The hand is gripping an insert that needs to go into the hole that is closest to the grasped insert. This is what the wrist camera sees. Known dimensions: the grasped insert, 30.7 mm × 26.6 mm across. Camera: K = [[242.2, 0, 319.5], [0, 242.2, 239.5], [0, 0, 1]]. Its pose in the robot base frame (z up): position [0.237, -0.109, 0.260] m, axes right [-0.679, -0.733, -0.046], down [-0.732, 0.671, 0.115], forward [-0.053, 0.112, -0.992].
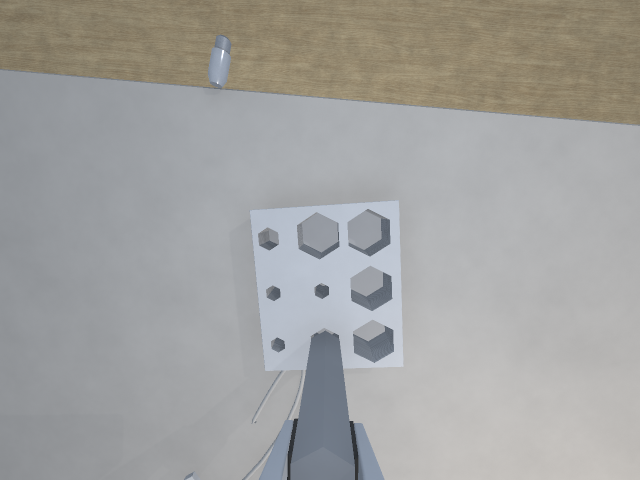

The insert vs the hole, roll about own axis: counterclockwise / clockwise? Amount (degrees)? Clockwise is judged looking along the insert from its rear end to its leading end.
Clockwise, 5°
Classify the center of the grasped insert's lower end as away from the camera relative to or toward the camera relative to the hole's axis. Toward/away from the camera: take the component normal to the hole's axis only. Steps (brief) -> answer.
Leading end at (325, 346), hole at (325, 343)
Gap along the axis ≈ 3.2 mm
Pushed straight in, it lands at (325, 344)
Its miss has a component of 1.7 px away from the camera
Scale that way ≈ 0.99 px/mm
Offset = 1.7 / 0.99 = 1.7 mm
So: Away
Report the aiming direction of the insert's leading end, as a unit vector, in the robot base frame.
[-0.08, 0.09, -0.99]
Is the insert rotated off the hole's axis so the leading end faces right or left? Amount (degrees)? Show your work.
Leading end at (325, 346)
50 mm back along its center line: (324, 376)
If it were straight, that would be at (323, 384)
The difference has a component of 0.7 px right
At about 1.36 px/mm, that's 0.7 / 1.36 = 0.5 mm
Its rear end leans asin(0.5 / 50) = 1° that way, so its leading end points left
So: Left, 1°
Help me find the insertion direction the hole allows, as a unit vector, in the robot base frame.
[0.00, 0.00, -1.00]
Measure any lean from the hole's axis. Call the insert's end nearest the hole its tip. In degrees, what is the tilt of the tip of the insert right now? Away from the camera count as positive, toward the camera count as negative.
+7°
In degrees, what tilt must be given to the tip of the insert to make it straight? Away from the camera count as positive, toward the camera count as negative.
-7°
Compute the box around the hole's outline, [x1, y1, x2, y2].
[310, 328, 339, 357]
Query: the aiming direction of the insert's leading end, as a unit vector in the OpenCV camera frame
[0.03, 0.00, 1.00]
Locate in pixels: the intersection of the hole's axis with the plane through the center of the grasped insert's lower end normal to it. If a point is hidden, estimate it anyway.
(325, 345)
